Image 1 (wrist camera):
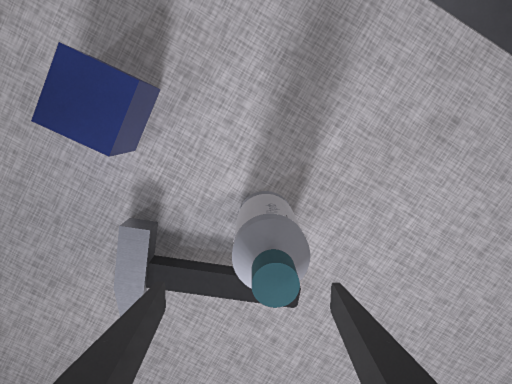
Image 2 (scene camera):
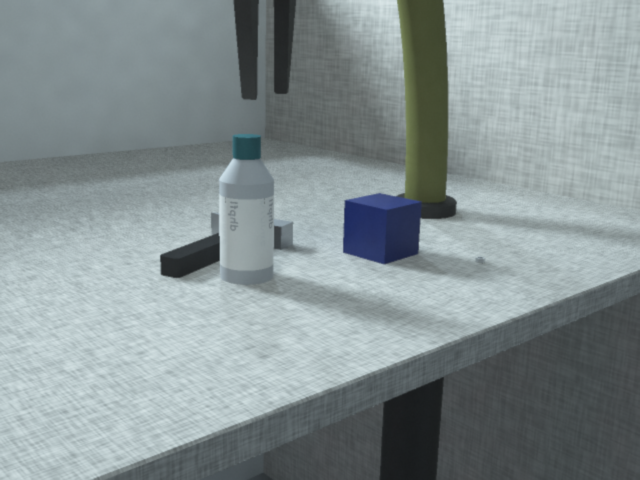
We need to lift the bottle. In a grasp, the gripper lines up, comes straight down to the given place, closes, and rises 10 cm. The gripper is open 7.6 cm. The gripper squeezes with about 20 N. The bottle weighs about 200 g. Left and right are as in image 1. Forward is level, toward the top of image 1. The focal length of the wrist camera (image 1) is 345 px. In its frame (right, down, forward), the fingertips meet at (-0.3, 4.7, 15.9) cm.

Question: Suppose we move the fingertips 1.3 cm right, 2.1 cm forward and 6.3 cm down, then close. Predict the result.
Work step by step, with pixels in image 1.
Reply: Open fingertips: (209, 214) and (330, 215)
Their height above the table: 12.2 cm
Way in: clear.
Between the pads: nothing. They close 1.4 cm to the side of it.
Answer: The fingers miss it, and close on air.
